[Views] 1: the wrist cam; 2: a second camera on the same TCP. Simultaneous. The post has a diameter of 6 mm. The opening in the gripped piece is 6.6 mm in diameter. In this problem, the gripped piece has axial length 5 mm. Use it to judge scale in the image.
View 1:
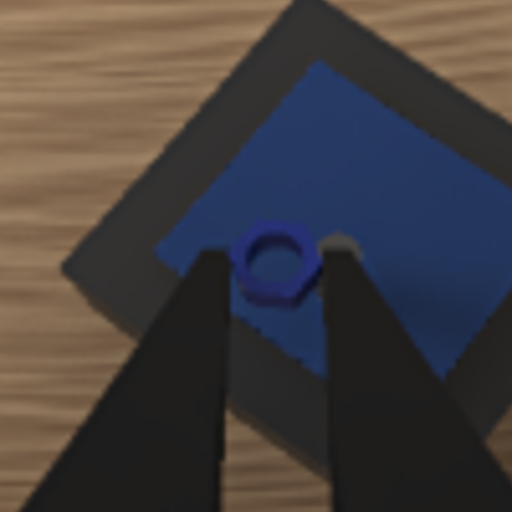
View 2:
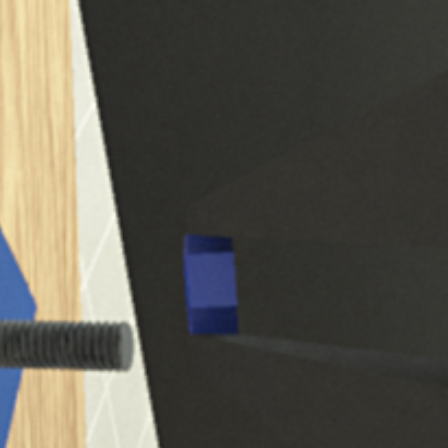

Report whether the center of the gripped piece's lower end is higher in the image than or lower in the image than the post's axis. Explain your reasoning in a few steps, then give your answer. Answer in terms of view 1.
Leading end at (277, 272), post at (338, 255)
Gap along the axis ≈ 7.7 mm
Pushed straight on, it lands at (279, 282)
Its miss has a component of 27.0 px down in the image
Scale that way ≈ 7.61 px/mm
Offset = 27.0 / 7.61 = 3.5 mm
Answer: Lower

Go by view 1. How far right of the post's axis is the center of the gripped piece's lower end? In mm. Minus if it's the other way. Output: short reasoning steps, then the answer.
Leading end at (277, 272), post at (338, 255)
Gap along the axis ≈ 7.7 mm
Pushed straight on, it lands at (279, 282)
Its miss has a component of 59.2 px left
Scale that way ≈ 8.2 px/mm
Offset = 59.2 / 8.2 = 7.2 mm
Answer: -7.2

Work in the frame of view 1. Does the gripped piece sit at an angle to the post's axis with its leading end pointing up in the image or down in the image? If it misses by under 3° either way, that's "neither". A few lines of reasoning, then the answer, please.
Leading end at (277, 272)
10 mm back along its center line: (272, 242)
If it were straight, that would be at (276, 257)
The difference has a component of 15.5 px up in the image
At about 8.29 px/mm, that's 15.5 / 8.29 = 1.9 mm
Its rear end leans asin(1.9 / 10) = 11° that way, so its leading end points down in the image
Answer: Down

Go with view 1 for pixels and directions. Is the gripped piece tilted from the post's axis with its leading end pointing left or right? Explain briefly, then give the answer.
Leading end at (277, 272)
10 mm back along its center line: (272, 242)
If it were straight, that would be at (276, 257)
The difference has a component of 4.0 px left
At about 8.94 px/mm, that's 4.0 / 8.94 = 0.4 mm
Its rear end leans asin(0.4 / 10) = 2° that way, so its leading end points right
Answer: Right
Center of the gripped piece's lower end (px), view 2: (187, 285)
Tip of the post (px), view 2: (128, 346)
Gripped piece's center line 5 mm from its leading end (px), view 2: (234, 283)
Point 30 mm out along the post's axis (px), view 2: (410, 354)
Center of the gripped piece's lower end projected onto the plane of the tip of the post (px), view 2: (118, 285)
